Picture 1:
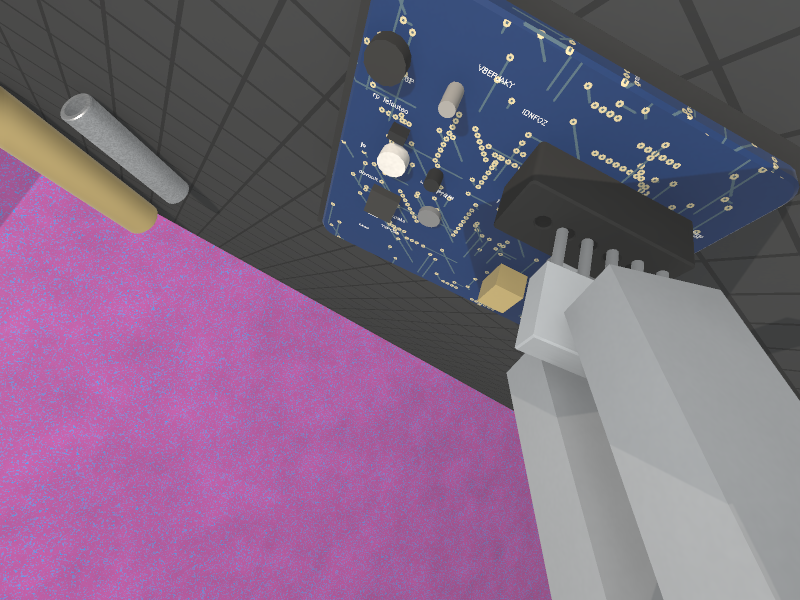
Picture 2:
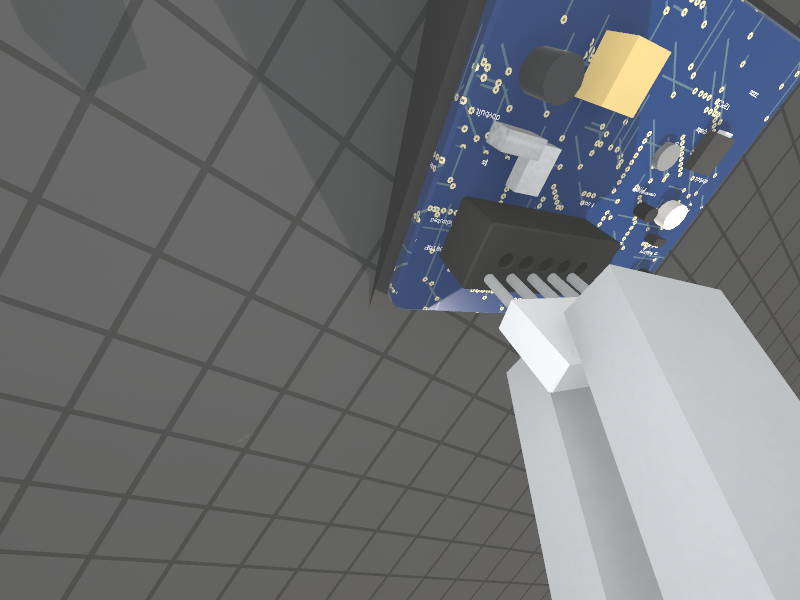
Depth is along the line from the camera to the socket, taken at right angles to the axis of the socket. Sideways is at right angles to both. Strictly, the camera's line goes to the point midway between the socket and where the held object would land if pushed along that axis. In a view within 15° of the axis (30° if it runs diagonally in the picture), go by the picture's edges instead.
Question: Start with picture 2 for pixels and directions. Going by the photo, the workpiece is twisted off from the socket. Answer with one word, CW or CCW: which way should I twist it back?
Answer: CW

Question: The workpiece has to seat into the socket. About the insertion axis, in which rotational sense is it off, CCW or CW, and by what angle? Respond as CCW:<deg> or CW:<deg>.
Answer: CCW:6

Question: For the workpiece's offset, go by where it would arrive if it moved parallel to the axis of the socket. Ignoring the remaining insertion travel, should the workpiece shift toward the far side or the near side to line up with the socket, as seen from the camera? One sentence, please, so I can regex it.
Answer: It should shift toward the far side.

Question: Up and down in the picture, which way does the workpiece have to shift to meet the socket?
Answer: Up
